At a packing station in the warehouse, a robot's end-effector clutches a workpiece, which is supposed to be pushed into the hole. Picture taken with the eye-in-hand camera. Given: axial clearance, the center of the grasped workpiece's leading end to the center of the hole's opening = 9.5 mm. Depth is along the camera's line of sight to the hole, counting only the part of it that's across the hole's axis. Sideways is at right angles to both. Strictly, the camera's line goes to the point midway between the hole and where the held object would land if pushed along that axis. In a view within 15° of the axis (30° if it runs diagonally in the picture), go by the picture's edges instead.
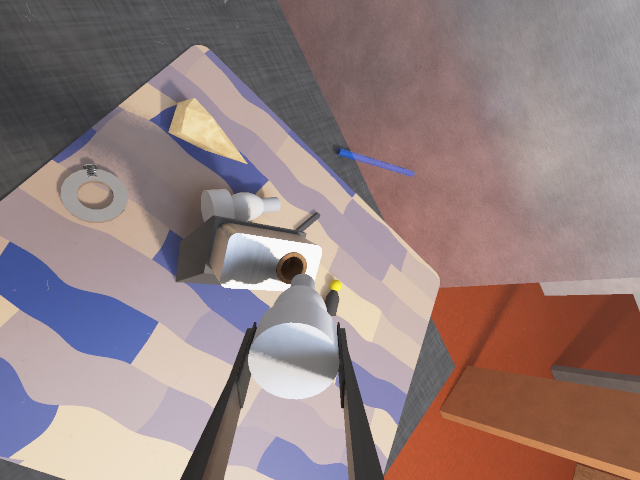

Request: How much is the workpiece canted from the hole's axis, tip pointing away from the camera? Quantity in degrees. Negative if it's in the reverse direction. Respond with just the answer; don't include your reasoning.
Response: 22

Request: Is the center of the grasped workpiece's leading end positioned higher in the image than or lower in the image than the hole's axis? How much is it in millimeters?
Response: 3.7 mm lower

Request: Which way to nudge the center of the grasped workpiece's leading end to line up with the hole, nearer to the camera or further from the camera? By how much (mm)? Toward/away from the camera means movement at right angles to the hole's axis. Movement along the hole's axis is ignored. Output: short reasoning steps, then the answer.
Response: Tip at [303, 284], hole at [292, 268]
Gap along the axis ≈ 9.5 mm
Pushed straight in, it lands at [296, 278]
Its miss has a component of 9.4 px further from the camera
Scale that way ≈ 1.28 px/mm
Offset = 9.4 / 1.28 = 7.3 mm
Answer: 7.3 mm nearer

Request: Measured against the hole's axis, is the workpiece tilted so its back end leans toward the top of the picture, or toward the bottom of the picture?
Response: Down
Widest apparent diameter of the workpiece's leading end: 23 px
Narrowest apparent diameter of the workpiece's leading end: 21 px
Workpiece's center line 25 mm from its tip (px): [300, 303]
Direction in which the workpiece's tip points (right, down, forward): [0.00, -0.30, 0.95]
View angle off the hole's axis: 33°
